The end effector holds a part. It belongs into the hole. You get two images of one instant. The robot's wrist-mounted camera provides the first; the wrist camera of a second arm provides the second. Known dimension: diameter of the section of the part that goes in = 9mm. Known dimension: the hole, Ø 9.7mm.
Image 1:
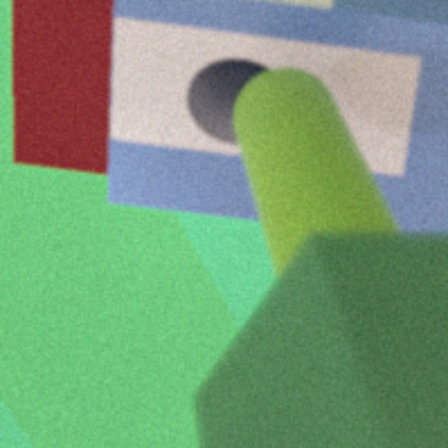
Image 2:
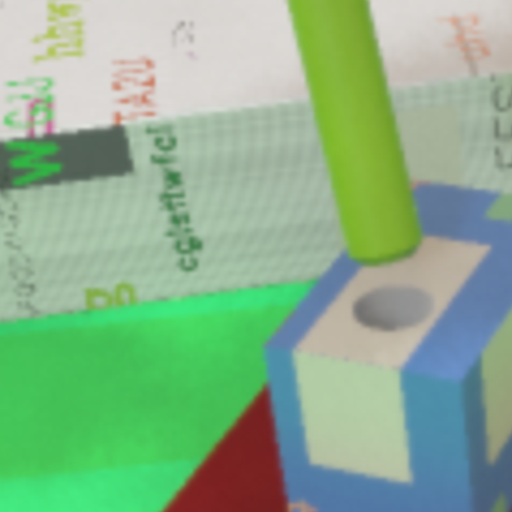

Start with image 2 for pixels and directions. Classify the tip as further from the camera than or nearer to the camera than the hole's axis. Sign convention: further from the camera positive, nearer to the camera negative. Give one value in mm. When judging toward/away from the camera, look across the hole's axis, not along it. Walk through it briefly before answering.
Image 2: tip at (388, 258), hole at (393, 307)
Image 1: tip at (283, 110), hole at (239, 102)
Let g be the gap along the axis, d the offset away from image 2's camera, and s the offset to the right in image 2
s ≈ 0.0 mm
In image 2 it looks 5.7 mm out along the axis: 0.85 g + 0.53 d = 5.7
In image 1 it looks -0.3 mm out along the axis: 0.57 g - 0.5 d + 0.66 s = -0.3
Solving: g = 3.7 mm, d = 4.8 mm
Answer: 4.8
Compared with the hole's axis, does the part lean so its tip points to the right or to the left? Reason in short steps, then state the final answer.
Tip at (388, 258)
20 mm back along its center line: (347, 86)
If it were straight, that would be at (371, 100)
The difference has a component of 22.2 px to the left
At about 8.96 px/mm, that's 22.2 / 8.96 = 2.5 mm
Its back end leans asin(2.5 / 20) = 7° that way, so its tip points to the right
Answer: Right
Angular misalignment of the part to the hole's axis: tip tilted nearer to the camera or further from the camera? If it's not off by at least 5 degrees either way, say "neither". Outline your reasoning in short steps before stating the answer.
If it were straight, the part would be seen about 59° from end-on
It's seen about 79° from end-on
Its back end leans 79 - 59 = 20° further from the camera, so its tip points nearer to the camera
Answer: Nearer
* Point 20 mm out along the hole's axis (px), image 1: (197, 241)
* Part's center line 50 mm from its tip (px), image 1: (402, 415)
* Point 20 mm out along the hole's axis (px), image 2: (376, 151)
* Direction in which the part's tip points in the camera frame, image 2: [0.21, 0.90, 0.38]
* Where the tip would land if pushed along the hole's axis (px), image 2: (391, 285)
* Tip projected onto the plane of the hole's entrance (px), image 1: (288, 88)
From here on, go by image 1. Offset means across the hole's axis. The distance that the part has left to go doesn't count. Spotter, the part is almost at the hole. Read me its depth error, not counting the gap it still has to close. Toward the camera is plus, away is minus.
+2.8 mm
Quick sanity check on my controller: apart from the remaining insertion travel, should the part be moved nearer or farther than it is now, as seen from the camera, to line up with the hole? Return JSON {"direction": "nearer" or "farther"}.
{"direction": "farther"}
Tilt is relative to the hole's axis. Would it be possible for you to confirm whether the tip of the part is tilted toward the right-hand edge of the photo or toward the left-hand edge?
It is tilted toward the left-hand edge.
